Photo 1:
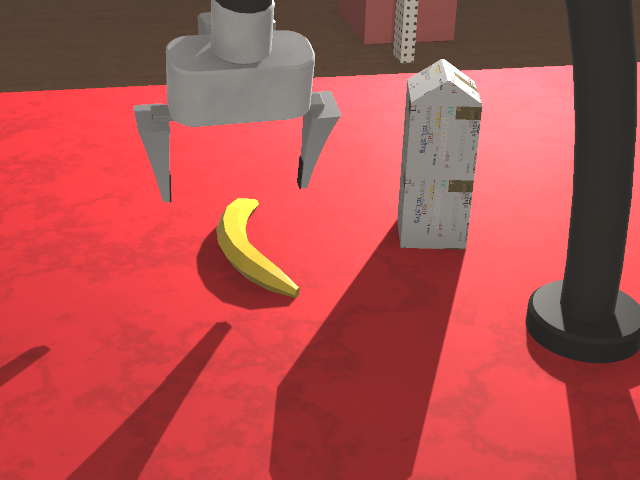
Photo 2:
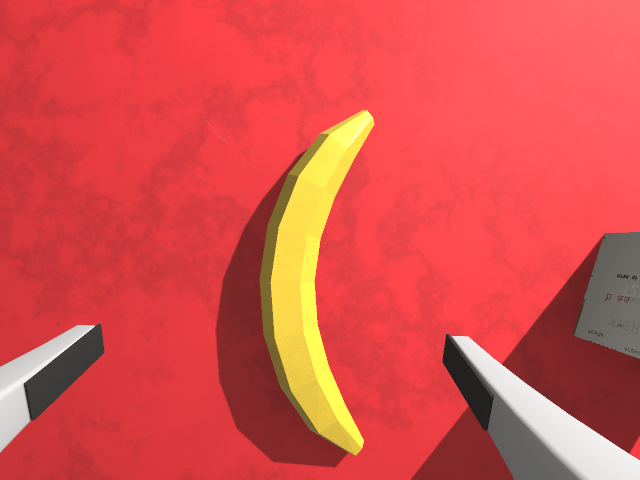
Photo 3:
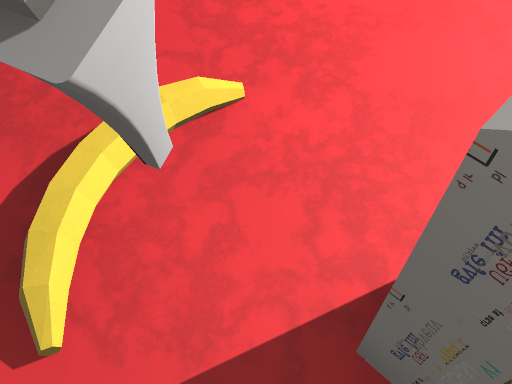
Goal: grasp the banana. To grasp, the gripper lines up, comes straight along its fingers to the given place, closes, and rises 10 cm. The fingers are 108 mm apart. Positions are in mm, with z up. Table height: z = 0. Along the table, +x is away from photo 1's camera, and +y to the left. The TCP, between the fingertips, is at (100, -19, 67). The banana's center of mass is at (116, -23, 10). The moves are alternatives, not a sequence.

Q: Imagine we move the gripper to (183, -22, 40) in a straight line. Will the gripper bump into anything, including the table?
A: No.

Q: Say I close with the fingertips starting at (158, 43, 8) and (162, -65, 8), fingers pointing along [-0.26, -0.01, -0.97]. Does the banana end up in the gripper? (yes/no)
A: yes

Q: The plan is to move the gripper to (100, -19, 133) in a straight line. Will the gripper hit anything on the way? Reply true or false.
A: false

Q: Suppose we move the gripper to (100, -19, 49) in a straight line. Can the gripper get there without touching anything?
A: Yes.
